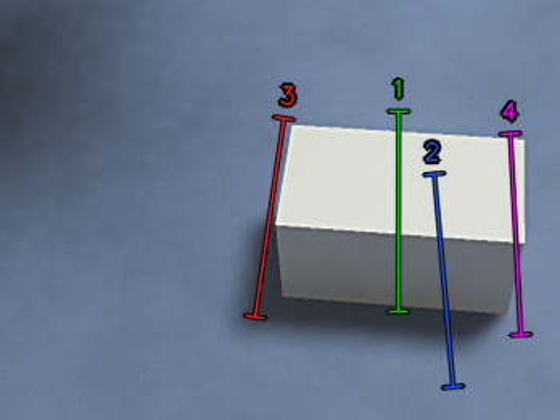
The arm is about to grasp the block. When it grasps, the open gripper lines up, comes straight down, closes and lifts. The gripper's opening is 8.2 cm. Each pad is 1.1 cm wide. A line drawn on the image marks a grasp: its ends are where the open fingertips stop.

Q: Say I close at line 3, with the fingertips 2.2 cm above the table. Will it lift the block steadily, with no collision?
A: No
